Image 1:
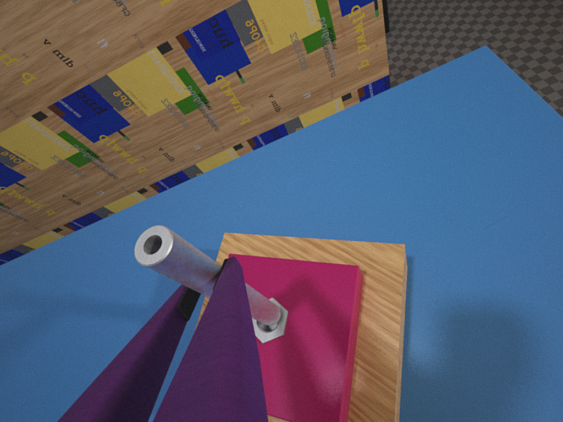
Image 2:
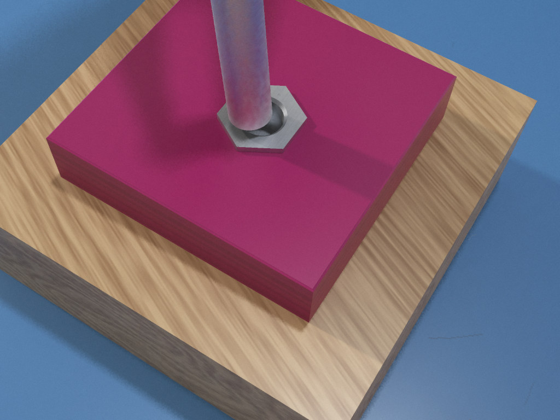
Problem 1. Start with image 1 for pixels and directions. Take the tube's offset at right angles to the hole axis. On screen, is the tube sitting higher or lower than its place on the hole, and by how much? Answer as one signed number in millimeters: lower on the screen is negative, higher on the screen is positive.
+3 mm
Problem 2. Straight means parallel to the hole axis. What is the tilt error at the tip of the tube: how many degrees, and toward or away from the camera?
4.9° away from the camera
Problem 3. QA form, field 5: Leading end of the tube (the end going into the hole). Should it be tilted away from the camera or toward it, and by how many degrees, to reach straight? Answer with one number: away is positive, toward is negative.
-4.9°
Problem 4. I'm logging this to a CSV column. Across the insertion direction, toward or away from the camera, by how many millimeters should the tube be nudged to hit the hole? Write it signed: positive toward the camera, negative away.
-1
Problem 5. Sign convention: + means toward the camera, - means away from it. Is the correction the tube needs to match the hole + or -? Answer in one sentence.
The correction is -.
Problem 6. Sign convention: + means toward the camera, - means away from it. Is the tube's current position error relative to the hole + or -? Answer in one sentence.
The error is +.
